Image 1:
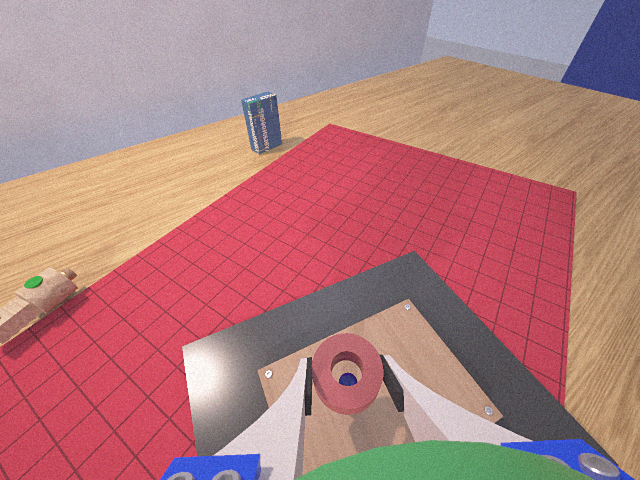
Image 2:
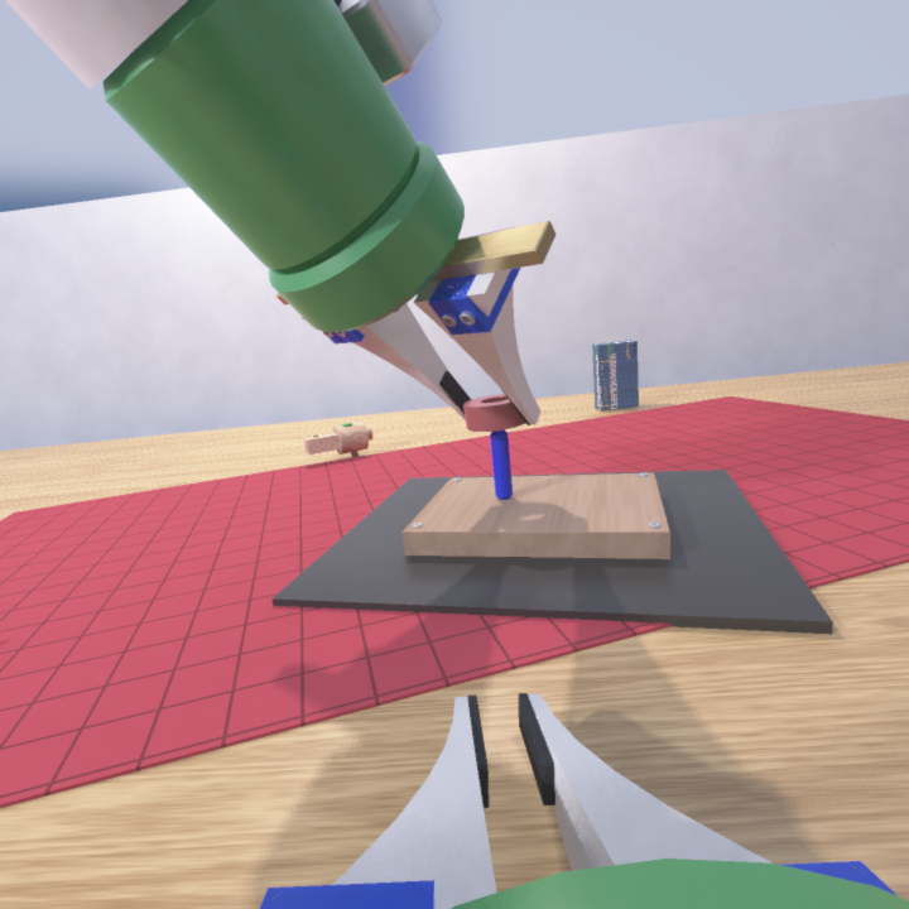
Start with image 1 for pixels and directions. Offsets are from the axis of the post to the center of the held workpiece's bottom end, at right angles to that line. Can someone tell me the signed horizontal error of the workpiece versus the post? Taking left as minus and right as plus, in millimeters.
-1 mm
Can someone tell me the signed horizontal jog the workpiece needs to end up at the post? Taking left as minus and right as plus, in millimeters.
+1 mm
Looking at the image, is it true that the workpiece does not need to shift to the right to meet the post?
No
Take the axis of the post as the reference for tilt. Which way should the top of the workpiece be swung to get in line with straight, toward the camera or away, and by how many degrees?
Away from the camera, 3°
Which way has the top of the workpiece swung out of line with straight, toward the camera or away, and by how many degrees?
Toward the camera, 3°
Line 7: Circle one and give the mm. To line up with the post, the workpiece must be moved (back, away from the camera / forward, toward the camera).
Forward, toward the camera, 1 mm
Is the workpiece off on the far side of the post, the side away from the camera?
Yes
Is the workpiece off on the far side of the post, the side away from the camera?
Yes
